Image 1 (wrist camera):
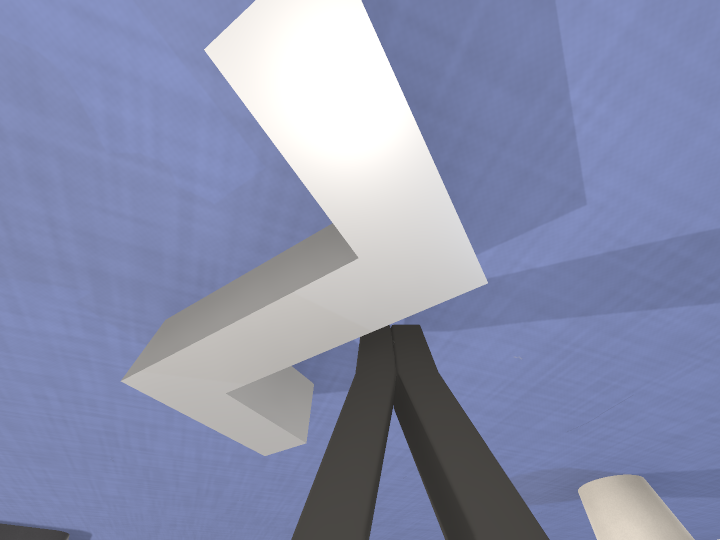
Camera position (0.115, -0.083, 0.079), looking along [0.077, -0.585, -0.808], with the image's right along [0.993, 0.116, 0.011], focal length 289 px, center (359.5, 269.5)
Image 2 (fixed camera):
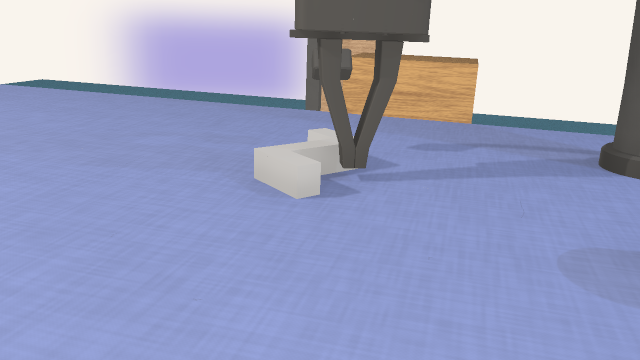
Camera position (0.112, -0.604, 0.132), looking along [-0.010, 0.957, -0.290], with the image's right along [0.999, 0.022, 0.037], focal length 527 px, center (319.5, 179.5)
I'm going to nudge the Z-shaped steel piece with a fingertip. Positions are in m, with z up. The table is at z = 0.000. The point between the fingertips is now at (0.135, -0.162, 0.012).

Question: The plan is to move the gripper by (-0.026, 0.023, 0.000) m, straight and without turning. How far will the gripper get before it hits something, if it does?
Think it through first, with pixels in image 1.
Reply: Path of the gripper's tip: (389, 345) to (317, 288)
Height above the table: 0.012 m to 0.012 m
After 0.009 m, a finger hits the Z-shaped steel piece at (333, 346).
Answer: About 0.009 m

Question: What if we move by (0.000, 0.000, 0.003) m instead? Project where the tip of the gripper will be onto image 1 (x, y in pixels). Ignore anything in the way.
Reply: (390, 351)

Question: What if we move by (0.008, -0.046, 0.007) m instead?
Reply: (389, 428)

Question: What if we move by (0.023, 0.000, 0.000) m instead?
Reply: (451, 349)

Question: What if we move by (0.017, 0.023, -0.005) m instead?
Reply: (451, 291)

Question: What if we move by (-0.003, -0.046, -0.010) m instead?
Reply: (364, 390)

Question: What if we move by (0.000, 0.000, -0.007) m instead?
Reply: (387, 330)
